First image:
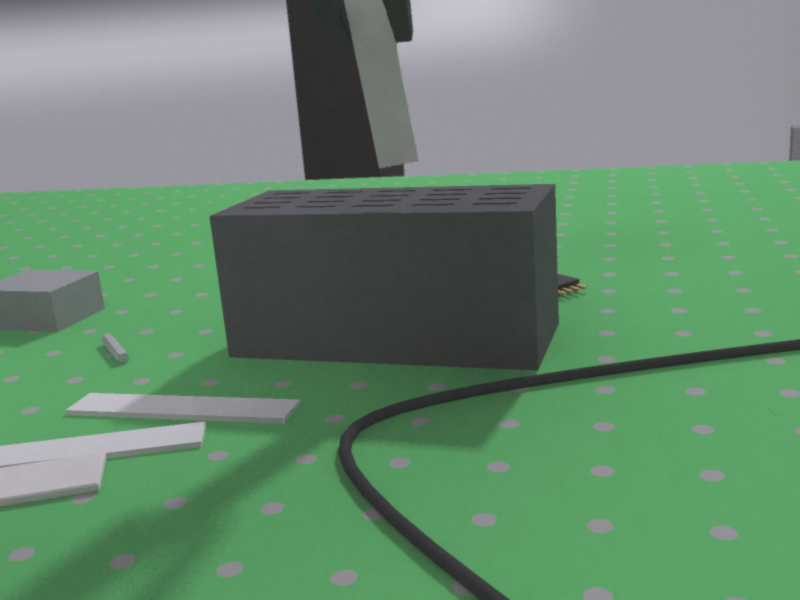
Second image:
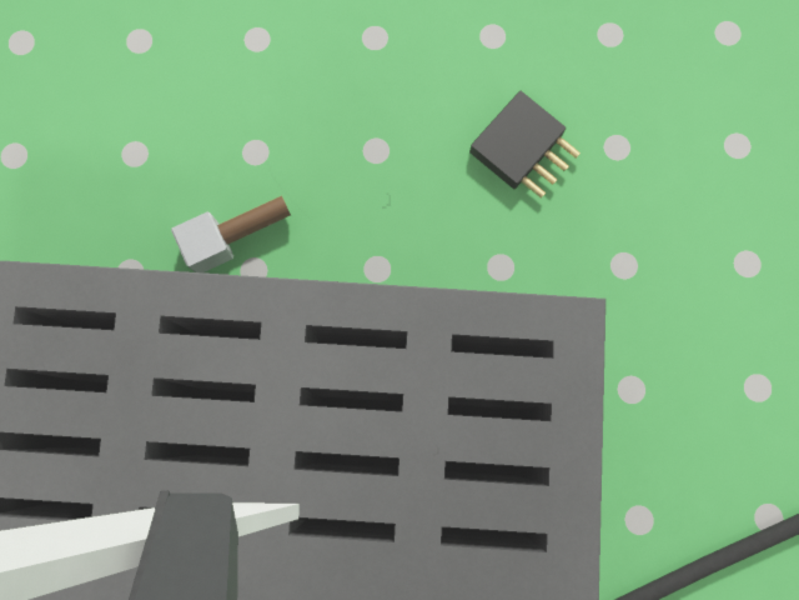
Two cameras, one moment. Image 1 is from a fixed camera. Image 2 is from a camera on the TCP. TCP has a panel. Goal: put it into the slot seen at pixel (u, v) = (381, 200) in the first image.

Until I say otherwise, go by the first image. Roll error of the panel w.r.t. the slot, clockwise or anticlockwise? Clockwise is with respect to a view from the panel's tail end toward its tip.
anticlockwise

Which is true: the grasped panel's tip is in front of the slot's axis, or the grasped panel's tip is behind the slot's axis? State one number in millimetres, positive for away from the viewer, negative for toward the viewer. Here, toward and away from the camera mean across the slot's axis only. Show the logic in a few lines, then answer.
The first image: tip at (399, 164), slot at (381, 200)
The second image: tip at (244, 510), slot at (197, 454)
Let g be the gap along the axis, d the offset away from the first image's camera, and s the offset to the right in the first image
s ≈ 9.5 mm
In the first image it looks 15.1 mm out along the axis: 0.98 g + 0.18 d = 15.1
In the second image it looks 9.6 mm across the axis (down is positive): -0.98 d - 0.18 s = 9.6
Solving: g = 17.5 mm, d = -11.5 mm
Answer: -11.5

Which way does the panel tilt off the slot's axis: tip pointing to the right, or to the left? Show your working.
Tip at (399, 164)
50 mm back along its center line: (375, 49)
If it were straight, that would be at (390, 46)
The difference has a component of 14.8 px to the left
At about 2.35 px/mm, that's 14.8 / 2.35 = 6.3 mm
Its tail end leans asin(6.3 / 50) = 7° that way, so its tip points to the right
Answer: right

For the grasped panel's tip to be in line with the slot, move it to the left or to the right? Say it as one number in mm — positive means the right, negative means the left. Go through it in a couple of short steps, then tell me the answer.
Tip at (399, 164), slot at (381, 200)
Gap along the axis ≈ 17.5 mm
Pushed straight in, it lands at (402, 203)
Its miss has a component of 20.9 px to the right
Scale that way ≈ 2.21 px/mm
Offset = 20.9 / 2.21 = 9.5 mm
Answer: -9.5

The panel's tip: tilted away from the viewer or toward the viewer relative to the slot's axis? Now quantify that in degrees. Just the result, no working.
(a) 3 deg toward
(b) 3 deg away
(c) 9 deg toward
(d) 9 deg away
a

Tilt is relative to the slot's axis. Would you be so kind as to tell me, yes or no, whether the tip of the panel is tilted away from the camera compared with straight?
No
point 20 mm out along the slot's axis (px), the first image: (377, 156)
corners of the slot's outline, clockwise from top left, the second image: (146, 441), (250, 448), (248, 466), (144, 459)
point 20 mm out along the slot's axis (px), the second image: (167, 456)
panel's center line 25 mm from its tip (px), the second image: (183, 523)
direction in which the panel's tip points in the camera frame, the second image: [0.14, 0.18, 0.97]
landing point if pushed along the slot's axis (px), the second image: (261, 502)
